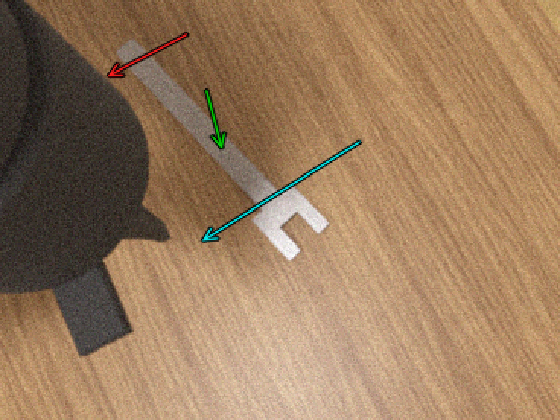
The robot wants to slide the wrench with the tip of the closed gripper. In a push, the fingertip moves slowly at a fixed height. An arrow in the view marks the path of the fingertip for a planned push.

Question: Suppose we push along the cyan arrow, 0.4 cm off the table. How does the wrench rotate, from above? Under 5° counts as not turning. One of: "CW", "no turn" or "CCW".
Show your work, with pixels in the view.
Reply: The push goes from [359, 141] to [203, 240].
In the view, it goes mostly left.
The center of mass is at [223, 150].
The push's line passes below the center of mass.
Pushing left, below the center of mass, turns it clockwise.
Answer: CW
